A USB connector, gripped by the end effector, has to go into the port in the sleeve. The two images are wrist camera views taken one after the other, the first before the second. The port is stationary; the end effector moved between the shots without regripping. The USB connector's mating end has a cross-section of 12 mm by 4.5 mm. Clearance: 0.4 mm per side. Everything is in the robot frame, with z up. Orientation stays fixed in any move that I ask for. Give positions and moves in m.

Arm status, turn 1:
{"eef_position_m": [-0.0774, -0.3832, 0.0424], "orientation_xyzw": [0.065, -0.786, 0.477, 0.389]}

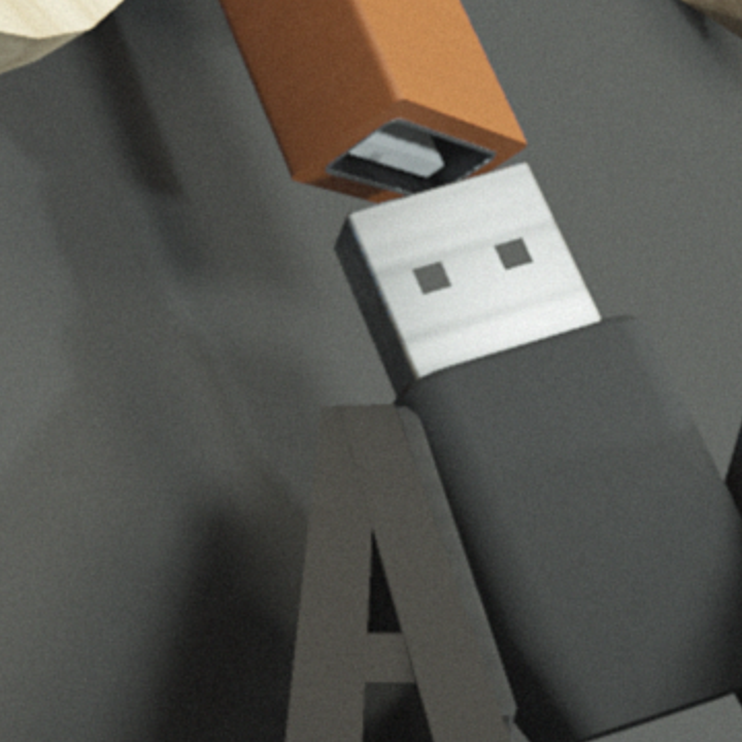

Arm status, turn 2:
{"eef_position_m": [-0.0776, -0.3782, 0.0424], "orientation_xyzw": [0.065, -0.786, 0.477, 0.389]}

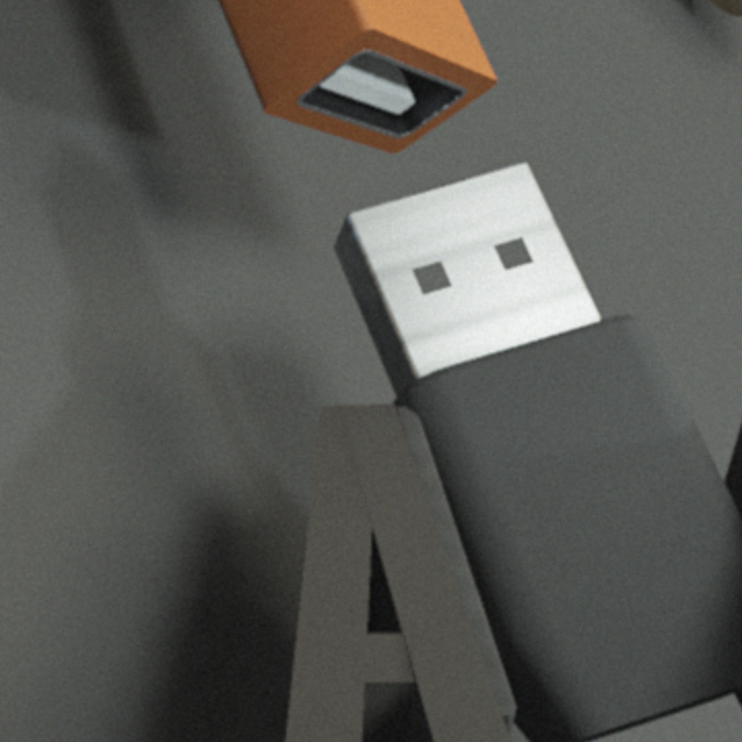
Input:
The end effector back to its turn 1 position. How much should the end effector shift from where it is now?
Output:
[0.0002, -0.0050, 0.0000]
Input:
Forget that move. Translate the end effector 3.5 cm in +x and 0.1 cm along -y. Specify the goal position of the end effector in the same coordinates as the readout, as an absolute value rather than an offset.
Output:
[-0.0426, -0.3792, 0.0424]
